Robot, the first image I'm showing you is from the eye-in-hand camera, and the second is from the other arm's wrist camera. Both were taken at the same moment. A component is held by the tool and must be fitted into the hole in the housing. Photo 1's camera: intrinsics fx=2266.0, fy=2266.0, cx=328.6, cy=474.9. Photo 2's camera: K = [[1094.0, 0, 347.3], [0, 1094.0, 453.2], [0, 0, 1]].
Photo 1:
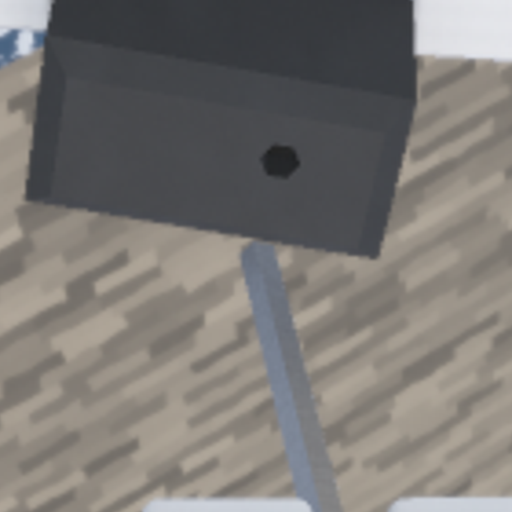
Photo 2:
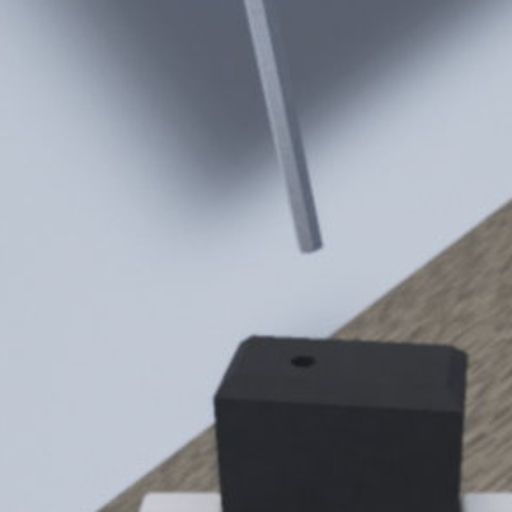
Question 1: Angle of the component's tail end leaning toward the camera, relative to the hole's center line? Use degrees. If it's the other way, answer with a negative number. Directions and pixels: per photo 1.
-1

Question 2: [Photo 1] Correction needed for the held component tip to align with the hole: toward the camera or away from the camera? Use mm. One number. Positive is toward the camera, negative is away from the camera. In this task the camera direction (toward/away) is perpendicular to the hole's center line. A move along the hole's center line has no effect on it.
0

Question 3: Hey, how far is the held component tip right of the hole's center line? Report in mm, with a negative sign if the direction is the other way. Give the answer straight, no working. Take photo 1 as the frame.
-1

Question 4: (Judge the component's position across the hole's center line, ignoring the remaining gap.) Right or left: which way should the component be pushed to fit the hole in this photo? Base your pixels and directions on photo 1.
It should be pushed to the right.

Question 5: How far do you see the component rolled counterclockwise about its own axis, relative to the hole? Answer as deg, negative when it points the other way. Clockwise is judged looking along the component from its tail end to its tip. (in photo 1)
-7

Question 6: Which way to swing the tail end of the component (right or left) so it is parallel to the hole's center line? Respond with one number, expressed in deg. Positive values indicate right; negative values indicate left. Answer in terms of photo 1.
-10

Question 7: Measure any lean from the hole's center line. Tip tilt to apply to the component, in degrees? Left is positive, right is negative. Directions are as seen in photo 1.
-10°

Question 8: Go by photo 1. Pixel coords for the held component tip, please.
(258, 256)

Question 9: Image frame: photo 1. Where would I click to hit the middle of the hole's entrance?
(280, 161)

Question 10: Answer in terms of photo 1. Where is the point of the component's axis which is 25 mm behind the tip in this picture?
(310, 467)

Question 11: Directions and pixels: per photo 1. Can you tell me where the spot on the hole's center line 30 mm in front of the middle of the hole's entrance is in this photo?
(269, 379)

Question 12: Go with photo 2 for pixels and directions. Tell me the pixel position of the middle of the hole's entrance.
(303, 361)

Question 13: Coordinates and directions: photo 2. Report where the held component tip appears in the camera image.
(311, 249)

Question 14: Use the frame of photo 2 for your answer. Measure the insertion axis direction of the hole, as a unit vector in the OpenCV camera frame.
[0.01, 0.85, 0.52]

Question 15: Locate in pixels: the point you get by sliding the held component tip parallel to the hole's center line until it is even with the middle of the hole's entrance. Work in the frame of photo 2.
(313, 362)

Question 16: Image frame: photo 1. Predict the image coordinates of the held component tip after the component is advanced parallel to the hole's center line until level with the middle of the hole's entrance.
(264, 157)
